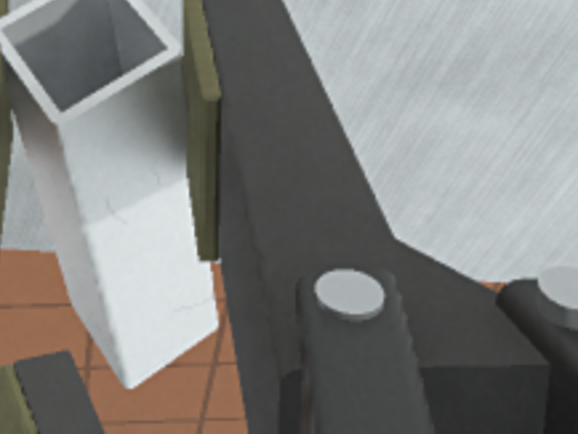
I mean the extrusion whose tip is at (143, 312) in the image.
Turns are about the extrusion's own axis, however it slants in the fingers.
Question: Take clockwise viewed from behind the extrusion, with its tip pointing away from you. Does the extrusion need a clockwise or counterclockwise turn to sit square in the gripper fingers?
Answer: Clockwise
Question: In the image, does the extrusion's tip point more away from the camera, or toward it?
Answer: Away
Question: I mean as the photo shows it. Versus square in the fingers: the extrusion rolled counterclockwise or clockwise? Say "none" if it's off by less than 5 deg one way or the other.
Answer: Counterclockwise
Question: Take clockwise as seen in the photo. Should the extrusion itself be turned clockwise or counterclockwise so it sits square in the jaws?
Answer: Clockwise
